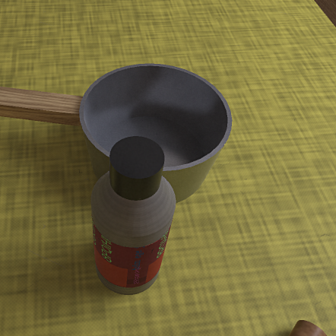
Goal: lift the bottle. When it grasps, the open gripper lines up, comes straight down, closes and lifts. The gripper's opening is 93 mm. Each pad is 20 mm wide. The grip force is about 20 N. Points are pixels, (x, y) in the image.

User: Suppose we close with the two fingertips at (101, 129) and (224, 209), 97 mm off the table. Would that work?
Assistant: No.
